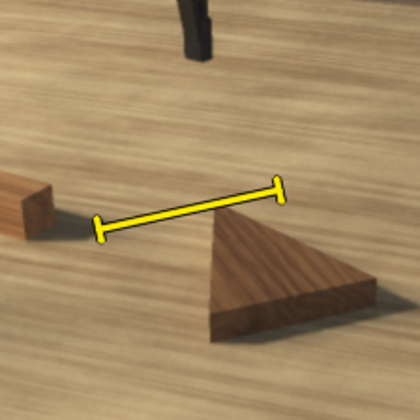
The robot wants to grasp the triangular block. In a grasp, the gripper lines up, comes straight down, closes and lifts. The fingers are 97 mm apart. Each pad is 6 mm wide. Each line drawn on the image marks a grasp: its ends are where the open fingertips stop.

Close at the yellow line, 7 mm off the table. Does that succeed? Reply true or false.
false
